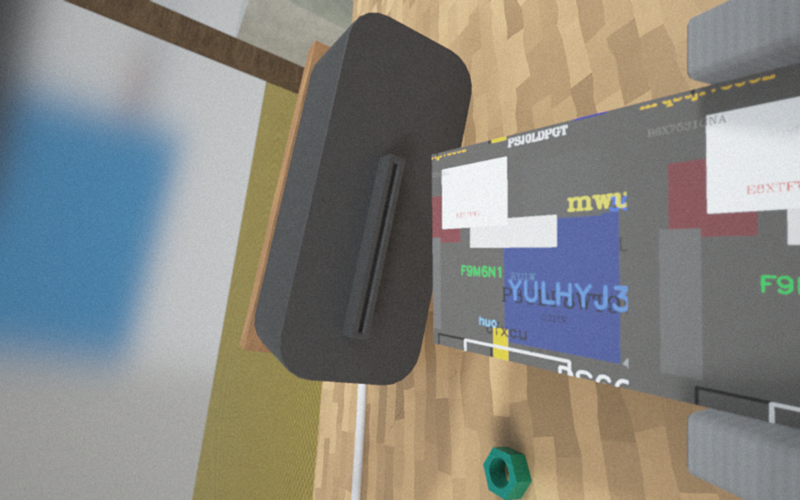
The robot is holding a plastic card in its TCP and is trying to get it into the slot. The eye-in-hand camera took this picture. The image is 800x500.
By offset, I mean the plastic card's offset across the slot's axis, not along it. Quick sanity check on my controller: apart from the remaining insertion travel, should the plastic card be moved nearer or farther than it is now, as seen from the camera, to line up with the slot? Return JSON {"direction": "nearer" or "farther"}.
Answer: {"direction": "nearer"}
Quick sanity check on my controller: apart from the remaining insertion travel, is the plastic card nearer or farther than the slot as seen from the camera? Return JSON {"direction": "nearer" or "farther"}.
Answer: {"direction": "farther"}
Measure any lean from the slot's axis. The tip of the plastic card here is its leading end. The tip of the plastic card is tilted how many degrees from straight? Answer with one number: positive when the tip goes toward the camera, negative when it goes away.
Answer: +10°
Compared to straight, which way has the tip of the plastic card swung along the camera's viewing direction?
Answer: Toward the camera
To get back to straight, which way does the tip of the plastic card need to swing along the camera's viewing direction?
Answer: Away from the camera
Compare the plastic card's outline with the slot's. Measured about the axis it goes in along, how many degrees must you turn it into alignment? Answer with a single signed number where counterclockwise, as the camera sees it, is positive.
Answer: -13 degrees
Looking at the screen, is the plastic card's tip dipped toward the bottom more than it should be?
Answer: Yes
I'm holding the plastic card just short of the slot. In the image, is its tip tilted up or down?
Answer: Down
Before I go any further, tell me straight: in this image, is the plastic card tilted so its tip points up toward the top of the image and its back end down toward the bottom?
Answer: No
